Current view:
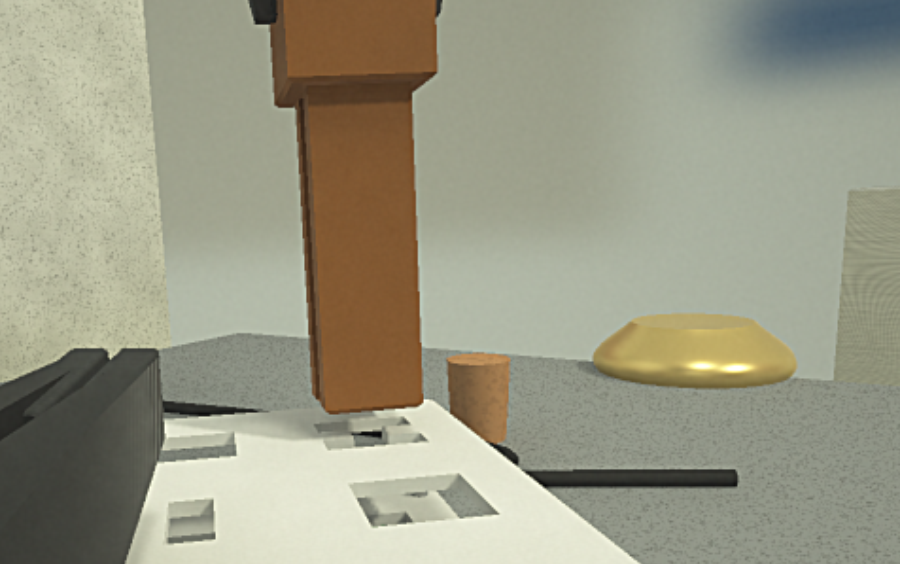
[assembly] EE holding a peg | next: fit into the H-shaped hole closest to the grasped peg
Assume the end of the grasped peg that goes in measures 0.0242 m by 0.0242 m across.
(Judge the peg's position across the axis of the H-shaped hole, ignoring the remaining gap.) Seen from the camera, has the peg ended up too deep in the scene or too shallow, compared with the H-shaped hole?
Too deep

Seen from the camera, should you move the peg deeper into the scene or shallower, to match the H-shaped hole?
Shallower

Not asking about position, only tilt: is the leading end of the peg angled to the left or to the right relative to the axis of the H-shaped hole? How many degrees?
Right, 1 degree

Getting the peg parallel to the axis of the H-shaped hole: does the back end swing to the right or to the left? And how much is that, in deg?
Right, 1 degree

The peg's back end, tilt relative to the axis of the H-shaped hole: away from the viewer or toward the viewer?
Away

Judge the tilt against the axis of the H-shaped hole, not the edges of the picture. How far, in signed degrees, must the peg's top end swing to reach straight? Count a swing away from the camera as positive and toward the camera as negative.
-2°

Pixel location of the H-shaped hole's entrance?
[368, 432]

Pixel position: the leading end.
[365, 402]

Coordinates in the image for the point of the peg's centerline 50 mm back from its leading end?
[355, 204]

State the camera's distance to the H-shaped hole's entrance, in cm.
20.4 cm

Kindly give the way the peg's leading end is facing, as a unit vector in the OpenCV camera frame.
[0.06, 0.99, 0.15]

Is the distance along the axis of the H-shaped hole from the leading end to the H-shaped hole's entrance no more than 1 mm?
No

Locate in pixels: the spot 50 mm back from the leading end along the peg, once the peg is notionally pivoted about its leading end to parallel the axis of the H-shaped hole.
[357, 204]

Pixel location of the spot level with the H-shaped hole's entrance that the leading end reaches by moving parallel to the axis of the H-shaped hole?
[366, 428]

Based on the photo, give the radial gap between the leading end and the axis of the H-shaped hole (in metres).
0.004 m
